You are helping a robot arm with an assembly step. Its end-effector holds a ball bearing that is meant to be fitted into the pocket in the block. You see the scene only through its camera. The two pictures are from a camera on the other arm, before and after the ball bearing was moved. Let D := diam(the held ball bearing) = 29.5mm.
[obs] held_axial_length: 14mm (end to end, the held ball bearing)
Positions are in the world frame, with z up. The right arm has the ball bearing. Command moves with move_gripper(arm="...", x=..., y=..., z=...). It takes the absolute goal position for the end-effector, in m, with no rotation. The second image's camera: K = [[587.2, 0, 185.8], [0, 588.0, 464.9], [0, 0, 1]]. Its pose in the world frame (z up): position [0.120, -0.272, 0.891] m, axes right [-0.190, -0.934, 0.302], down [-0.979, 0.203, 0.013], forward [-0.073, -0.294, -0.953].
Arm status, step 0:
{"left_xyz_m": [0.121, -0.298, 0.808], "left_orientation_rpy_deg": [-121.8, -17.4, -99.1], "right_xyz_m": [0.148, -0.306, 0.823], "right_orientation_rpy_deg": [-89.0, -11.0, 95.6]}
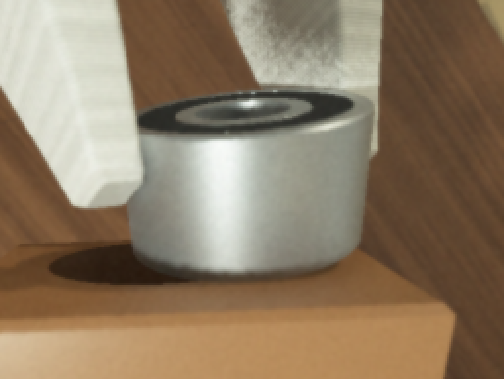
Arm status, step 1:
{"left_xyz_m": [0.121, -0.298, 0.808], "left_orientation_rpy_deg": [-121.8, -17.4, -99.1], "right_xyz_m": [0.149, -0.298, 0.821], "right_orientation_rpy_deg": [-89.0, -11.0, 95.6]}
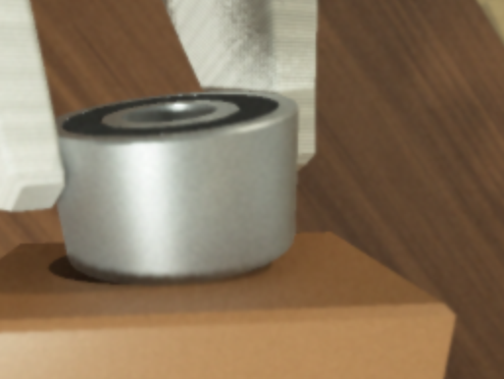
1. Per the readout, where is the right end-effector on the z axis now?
0.821 m
